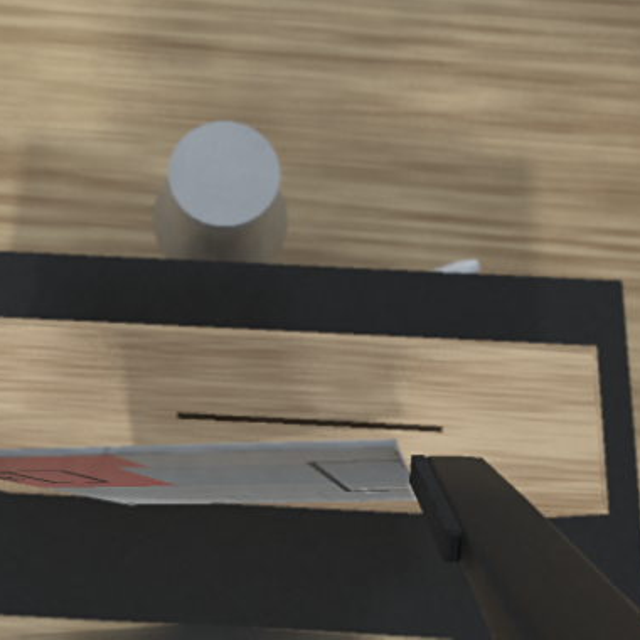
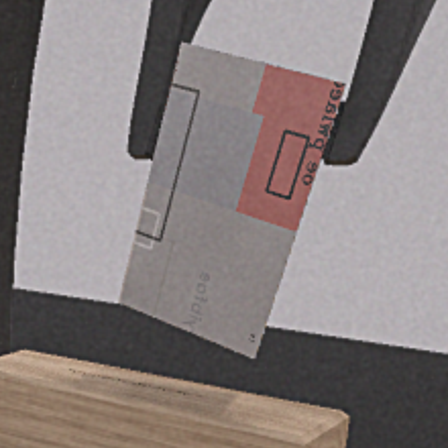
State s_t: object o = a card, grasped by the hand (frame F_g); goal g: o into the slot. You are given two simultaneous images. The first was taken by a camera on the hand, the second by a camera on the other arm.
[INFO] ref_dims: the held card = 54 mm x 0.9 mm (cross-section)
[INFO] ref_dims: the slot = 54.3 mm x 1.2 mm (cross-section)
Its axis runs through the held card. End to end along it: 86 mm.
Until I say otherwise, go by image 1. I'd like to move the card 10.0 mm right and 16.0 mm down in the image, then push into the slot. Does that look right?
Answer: Not yet. That move goes the wrong way. Tilt the card's rear end 14° right, pivoting on its leading end. Twist it 3° clockwise, as seen from its rear end. Move the card 10.0 mm right and 16.0 mm up in the image. Then guide it straight in.
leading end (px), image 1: (268, 500)
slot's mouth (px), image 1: (309, 422)
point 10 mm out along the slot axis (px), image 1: (315, 416)
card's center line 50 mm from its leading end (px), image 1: (208, 478)
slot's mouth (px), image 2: (132, 382)
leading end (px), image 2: (183, 329)
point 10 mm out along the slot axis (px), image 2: (134, 353)
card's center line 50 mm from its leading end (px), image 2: (225, 183)
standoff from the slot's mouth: 16.8 mm
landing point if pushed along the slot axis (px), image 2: (180, 376)
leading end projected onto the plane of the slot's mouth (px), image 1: (262, 503)
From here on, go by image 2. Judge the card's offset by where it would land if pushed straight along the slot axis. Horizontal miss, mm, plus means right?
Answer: 16.4 mm
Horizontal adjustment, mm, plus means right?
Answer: -16.4 mm
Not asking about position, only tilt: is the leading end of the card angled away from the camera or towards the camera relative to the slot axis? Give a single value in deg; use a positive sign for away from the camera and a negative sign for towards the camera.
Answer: 8
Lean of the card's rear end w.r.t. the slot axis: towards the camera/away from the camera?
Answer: towards
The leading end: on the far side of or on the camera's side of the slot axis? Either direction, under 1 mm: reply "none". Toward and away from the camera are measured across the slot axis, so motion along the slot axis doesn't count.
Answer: far side
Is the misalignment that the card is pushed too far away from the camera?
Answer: Yes
